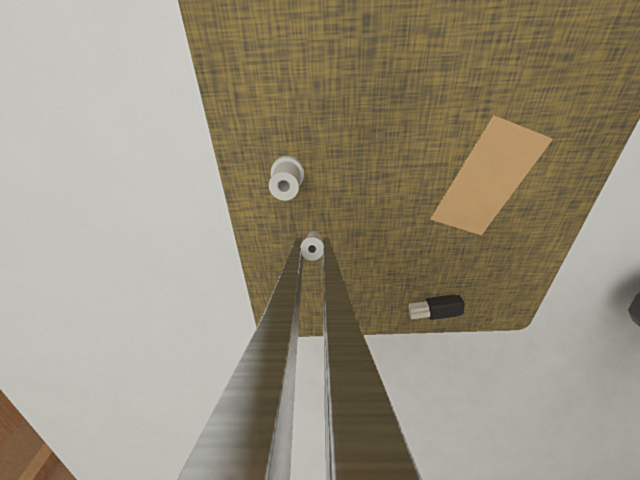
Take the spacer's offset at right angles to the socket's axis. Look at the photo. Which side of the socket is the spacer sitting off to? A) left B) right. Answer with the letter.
B
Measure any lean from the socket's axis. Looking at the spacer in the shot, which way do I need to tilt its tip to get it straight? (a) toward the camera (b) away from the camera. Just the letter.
a
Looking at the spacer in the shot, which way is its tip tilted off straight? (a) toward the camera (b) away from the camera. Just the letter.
b
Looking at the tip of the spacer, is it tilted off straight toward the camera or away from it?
Away
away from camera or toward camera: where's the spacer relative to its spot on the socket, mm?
away from camera, 5 mm
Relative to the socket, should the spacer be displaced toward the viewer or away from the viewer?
Toward the viewer
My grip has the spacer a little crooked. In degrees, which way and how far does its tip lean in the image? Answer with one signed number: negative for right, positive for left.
-5°
